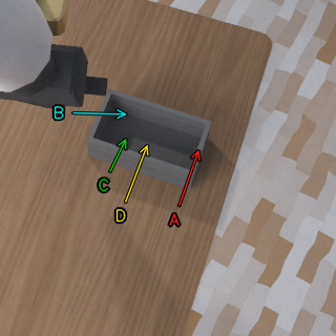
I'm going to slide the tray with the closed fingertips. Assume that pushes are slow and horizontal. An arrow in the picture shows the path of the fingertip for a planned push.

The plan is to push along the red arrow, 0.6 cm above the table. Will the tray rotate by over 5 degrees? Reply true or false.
true
